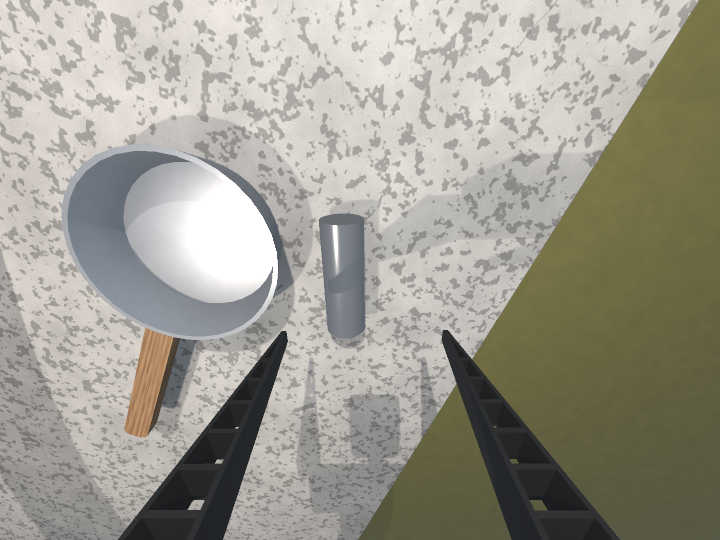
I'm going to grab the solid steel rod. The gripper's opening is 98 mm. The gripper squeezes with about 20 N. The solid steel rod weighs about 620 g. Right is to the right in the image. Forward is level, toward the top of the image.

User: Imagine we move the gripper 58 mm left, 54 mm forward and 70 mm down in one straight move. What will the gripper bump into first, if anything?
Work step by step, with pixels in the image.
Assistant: Path of the gripper's tip: (364, 335) to (290, 222)
Height above the table: 74 mm to 4 mm
After 91 mm, a finger hits the solid steel rod at (363, 241).
Answer: The solid steel rod

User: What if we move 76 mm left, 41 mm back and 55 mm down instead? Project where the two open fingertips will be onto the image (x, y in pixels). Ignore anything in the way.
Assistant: (221, 333) and (332, 332)

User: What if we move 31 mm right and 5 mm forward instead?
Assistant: (335, 330) and (492, 329)
